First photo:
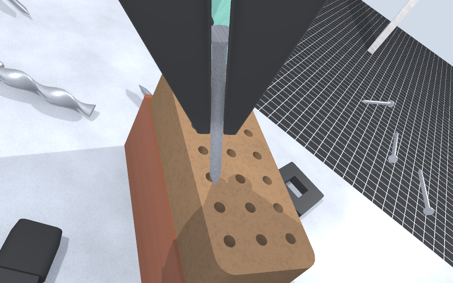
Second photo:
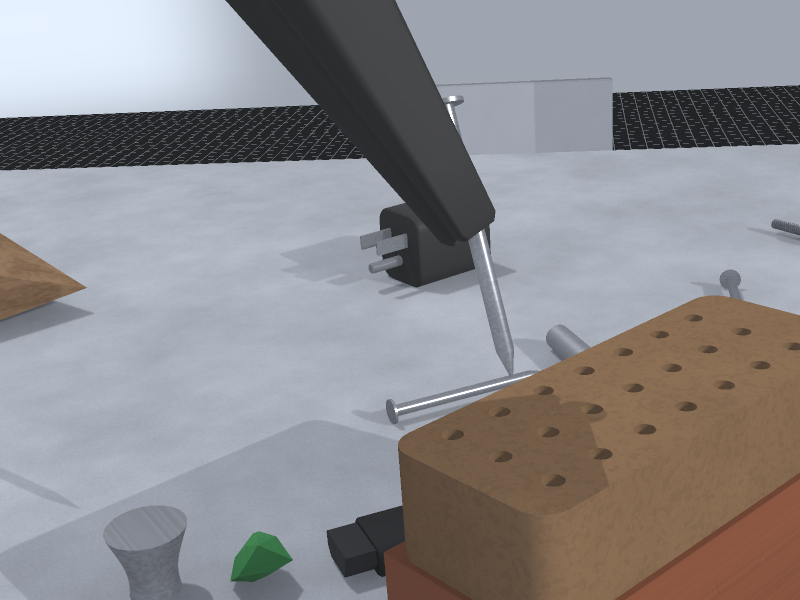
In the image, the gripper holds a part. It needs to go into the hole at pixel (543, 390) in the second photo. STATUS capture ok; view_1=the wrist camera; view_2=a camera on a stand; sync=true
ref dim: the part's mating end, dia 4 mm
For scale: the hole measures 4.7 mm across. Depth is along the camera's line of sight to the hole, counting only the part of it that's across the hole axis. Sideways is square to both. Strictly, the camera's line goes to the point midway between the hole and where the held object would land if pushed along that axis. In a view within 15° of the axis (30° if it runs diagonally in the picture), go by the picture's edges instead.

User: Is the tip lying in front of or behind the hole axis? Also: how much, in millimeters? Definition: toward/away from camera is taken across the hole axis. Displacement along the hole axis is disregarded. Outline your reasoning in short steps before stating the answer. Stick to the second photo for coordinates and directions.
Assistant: The second photo: tip at (511, 376), hole at (543, 390)
The first photo: tip at (215, 184), hole at (211, 177)
Let g be the gap along the axis, d the offset away from the second photo's camera, and s the offset to the right in the second photo
s ≈ -6.8 mm
In the second photo it looks 3.1 mm out along the axis: 0.9 g + 0.43 d + 0.01 s = 3.1
In the first photo it looks 2.8 mm across the axis (right is positive): -1.0 d + 0.09 s = 2.8
Solving: g = 5.2 mm, d = -3.4 mm
Final answer: 3.4 mm in front
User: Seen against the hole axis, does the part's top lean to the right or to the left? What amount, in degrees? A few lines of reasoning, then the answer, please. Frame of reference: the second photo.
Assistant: Tip at (511, 376)
30 mm back along its center line: (478, 243)
If it were straight, that would be at (506, 245)
The difference has a component of 29.7 px to the left
At about 4.71 px/mm, that's 29.7 / 4.71 = 6.3 mm
Its top leans asin(6.3 / 30) = 12° that way, so its tip points to the right
Final answer: 12° left
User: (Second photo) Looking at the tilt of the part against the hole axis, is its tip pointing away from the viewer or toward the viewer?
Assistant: toward
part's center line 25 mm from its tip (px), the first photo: (216, 136)
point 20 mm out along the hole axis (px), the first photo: (233, 144)
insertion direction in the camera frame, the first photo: [-0.44, 0.65, 0.63]
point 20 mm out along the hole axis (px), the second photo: (541, 306)
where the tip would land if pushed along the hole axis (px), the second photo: (512, 397)
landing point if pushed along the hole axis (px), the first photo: (209, 192)
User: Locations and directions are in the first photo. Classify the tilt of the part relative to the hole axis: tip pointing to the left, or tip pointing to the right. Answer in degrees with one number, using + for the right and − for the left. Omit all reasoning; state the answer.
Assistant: 21
